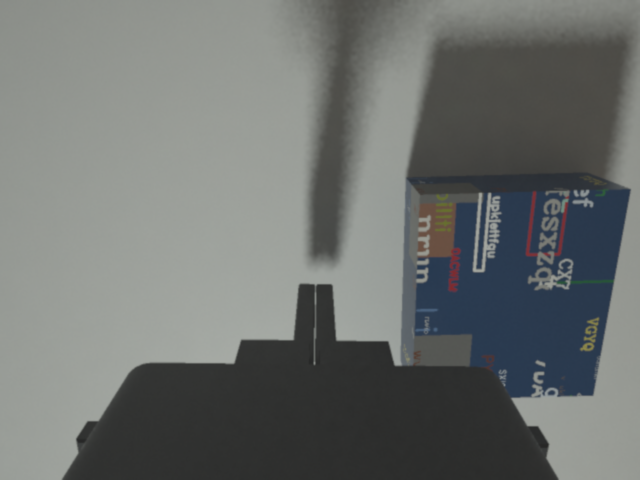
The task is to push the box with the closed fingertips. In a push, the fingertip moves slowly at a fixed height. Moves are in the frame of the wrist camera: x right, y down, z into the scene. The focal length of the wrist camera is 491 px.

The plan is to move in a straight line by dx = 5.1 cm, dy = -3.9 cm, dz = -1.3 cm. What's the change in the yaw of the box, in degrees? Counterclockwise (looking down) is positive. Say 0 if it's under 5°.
-34

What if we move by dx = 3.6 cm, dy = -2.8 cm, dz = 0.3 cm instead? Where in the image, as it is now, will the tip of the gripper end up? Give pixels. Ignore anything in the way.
[430, 225]

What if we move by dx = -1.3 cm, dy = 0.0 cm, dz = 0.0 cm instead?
[273, 316]

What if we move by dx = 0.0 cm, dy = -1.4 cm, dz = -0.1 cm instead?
[315, 270]

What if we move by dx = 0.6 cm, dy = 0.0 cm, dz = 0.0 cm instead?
[333, 316]

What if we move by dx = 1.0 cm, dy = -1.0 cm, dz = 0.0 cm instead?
[348, 283]
